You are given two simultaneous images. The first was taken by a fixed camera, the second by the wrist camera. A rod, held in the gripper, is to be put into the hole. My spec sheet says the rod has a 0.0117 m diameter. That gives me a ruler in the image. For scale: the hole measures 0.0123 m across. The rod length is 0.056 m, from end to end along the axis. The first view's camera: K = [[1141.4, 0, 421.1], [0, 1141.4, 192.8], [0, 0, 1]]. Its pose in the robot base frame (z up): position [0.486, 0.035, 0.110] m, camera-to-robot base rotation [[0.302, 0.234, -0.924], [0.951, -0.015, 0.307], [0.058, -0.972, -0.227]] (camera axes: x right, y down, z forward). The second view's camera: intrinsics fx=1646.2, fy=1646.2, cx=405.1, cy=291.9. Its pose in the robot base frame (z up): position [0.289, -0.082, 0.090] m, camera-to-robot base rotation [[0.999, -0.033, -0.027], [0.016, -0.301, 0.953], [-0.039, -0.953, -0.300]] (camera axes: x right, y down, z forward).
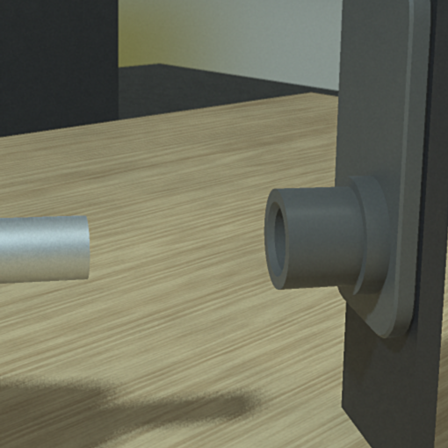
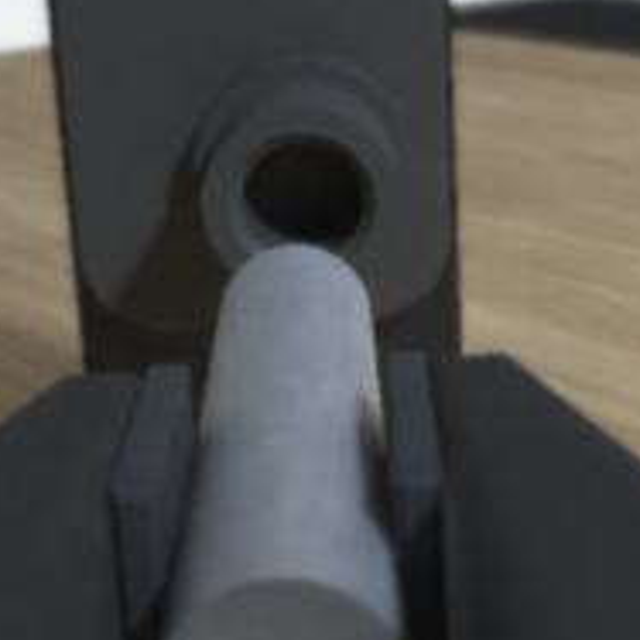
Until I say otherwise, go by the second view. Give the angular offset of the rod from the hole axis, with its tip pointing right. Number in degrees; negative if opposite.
-1
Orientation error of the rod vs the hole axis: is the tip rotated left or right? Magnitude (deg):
left, 1°
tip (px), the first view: [86, 247]
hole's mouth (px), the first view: [276, 239]
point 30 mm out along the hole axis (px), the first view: [117, 246]
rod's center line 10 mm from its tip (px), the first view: [28, 249]
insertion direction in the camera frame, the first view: [0.93, -0.03, 0.36]
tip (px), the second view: [295, 317]
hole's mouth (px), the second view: [302, 205]
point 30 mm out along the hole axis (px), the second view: [296, 296]
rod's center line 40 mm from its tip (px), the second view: [288, 538]
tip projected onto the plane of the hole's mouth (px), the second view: [302, 204]
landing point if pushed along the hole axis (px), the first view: [276, 238]
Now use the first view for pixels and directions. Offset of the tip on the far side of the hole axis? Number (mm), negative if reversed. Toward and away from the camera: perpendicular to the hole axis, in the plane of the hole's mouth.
0
